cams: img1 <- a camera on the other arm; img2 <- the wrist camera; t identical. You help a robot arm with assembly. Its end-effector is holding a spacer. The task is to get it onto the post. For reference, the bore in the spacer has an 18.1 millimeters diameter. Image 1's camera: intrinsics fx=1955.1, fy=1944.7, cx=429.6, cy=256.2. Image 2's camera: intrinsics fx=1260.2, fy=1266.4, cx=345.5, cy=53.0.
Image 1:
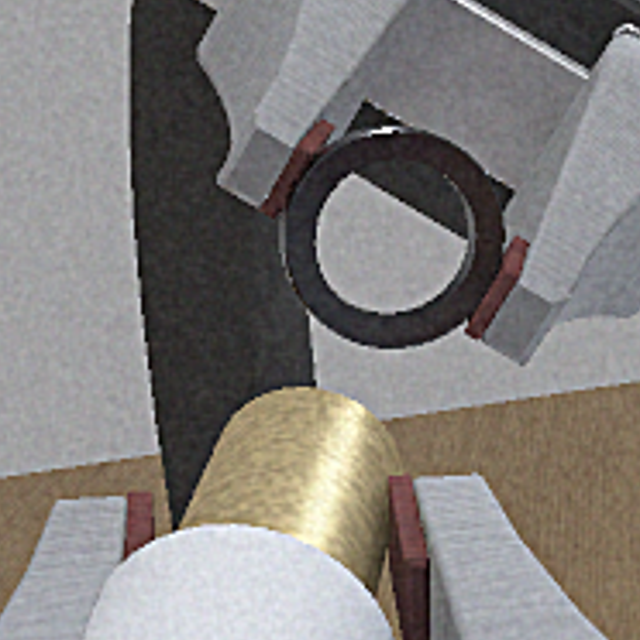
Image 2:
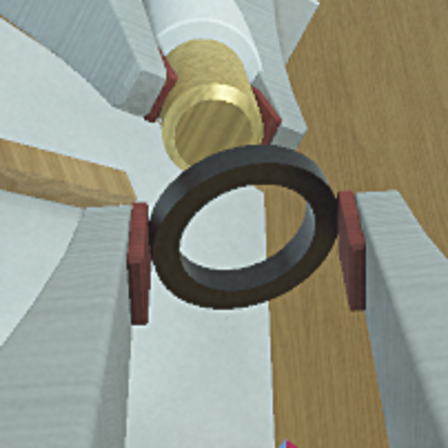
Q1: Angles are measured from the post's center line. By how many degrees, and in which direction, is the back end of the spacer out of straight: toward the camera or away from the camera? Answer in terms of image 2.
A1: 20°, away from the camera

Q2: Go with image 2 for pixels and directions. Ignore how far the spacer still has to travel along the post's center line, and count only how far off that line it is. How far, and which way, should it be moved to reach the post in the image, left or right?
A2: 1 mm left

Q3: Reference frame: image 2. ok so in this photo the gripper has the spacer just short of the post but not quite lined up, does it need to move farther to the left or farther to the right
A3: farther to the left

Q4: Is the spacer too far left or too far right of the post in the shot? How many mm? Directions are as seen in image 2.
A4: Right, 1 mm

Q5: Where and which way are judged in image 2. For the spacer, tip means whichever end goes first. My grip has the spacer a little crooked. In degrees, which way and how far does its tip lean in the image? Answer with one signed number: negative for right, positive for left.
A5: 6°

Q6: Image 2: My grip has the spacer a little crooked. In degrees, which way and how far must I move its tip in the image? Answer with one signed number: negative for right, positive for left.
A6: -6°

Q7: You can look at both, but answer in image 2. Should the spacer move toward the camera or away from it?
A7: away

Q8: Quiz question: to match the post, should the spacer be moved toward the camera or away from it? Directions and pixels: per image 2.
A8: Away from it

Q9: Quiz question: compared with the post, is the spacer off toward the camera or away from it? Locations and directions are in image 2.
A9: Toward it
